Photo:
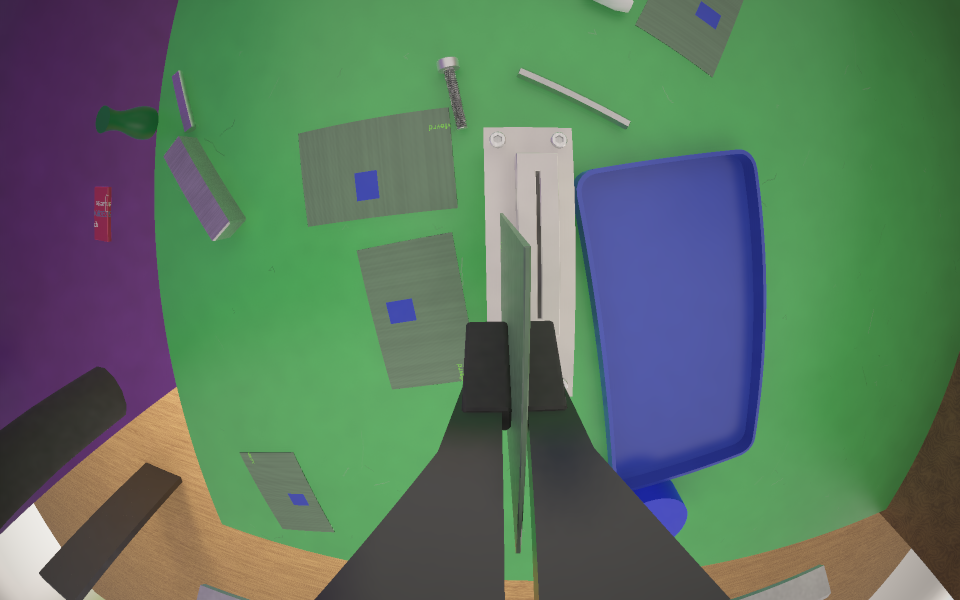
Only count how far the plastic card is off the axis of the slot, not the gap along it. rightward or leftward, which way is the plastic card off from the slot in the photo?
leftward

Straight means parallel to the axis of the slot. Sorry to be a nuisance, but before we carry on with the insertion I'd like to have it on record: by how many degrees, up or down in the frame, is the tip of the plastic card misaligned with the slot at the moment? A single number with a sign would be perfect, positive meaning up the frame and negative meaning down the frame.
+8°

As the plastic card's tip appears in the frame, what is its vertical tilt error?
Tip tilted up

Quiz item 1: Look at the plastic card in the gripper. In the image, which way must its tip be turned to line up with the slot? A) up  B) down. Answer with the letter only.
B

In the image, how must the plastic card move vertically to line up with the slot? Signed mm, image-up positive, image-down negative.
+16.3 mm

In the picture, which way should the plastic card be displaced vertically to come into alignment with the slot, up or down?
Up
